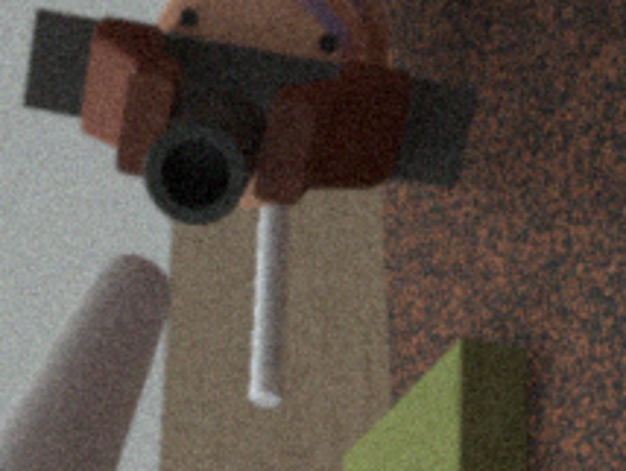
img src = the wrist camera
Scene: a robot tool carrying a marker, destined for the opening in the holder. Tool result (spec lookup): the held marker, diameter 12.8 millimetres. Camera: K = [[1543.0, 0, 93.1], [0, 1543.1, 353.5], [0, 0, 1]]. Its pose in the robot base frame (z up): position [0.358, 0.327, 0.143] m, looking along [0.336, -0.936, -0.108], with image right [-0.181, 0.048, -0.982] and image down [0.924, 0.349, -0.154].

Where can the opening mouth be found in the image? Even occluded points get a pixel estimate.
[194, 174]
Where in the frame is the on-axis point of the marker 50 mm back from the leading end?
[89, 382]
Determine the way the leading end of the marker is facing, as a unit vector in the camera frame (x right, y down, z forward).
[0.12, -0.25, 0.96]
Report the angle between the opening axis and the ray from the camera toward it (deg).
13.6°
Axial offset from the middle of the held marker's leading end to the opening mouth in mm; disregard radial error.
Unclear from nearly end-on: about 61 to 92 mm. A look from the side would help.
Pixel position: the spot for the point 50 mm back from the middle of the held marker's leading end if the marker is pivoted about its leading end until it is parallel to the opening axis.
[55, 404]
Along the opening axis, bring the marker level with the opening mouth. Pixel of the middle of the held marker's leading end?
[194, 198]
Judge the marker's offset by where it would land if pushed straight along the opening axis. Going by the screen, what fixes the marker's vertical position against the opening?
Bring it higher
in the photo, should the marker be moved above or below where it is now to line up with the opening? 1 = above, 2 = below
1
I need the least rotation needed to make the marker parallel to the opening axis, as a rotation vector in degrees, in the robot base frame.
[4, 1, -4]
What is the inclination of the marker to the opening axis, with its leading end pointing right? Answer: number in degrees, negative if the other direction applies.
-4.7
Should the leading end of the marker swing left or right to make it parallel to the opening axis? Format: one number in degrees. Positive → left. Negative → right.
-4.7
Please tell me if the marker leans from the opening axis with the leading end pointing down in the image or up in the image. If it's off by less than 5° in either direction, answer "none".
none
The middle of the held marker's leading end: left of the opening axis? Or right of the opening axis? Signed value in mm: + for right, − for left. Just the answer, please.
0.1
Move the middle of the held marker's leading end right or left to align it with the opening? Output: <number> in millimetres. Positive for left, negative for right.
0.1
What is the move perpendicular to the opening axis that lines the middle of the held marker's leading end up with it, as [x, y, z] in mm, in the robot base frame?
[-4.6, -0.2, 0.9]
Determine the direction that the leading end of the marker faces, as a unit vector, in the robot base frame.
[0.07, -0.98, -0.18]
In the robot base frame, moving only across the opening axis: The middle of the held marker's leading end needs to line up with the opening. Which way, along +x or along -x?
-x
